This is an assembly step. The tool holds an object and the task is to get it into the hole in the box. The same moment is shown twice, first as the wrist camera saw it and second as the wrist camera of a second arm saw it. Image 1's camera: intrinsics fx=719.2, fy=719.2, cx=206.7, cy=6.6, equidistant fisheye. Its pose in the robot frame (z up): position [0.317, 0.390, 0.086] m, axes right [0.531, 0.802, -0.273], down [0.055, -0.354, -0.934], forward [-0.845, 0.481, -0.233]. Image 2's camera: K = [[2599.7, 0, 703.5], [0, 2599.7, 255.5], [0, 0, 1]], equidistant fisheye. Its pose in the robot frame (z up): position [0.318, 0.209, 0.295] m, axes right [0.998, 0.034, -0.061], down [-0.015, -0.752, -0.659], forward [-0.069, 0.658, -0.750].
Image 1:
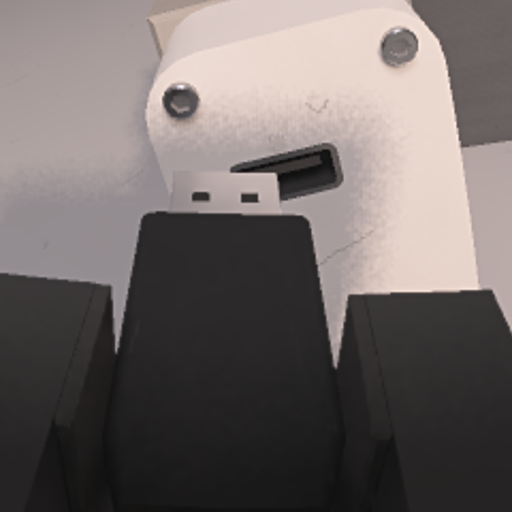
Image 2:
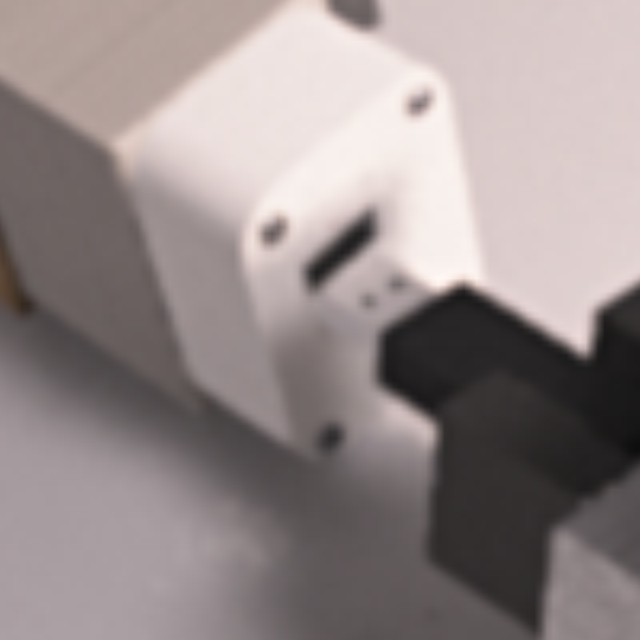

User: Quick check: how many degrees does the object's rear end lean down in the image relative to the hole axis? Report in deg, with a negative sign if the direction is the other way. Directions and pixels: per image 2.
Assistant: 1
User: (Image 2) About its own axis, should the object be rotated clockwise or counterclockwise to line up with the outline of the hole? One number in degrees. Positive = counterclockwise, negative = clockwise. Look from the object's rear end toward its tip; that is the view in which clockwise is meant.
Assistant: 17
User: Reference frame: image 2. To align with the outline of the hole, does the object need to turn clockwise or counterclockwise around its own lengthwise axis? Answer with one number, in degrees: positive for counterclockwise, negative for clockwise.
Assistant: 17
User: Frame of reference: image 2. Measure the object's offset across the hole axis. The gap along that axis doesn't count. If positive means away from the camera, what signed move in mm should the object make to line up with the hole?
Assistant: +8 mm
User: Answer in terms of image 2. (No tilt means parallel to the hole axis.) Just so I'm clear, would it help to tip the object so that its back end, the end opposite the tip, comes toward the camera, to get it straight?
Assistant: Yes
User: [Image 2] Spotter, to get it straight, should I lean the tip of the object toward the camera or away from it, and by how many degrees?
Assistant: Away from the camera, 3°
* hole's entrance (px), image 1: (286, 176)
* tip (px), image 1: (224, 187)
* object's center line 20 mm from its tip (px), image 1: (224, 298)
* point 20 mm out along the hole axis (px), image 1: (294, 264)
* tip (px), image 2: (348, 285)
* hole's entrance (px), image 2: (341, 250)
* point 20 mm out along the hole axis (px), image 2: (451, 318)
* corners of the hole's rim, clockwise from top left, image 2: (304, 267), (370, 208), (376, 234), (311, 293)
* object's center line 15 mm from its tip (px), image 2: (435, 341)
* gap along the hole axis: 9 mm
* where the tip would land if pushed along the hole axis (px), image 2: (300, 255)
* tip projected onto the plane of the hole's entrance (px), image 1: (227, 153)
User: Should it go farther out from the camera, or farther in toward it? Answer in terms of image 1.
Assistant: Farther out from the camera, 4 mm.
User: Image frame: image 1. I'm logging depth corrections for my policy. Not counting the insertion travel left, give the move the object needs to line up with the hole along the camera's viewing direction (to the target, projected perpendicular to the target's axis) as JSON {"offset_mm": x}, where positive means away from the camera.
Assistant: {"offset_mm": 4}
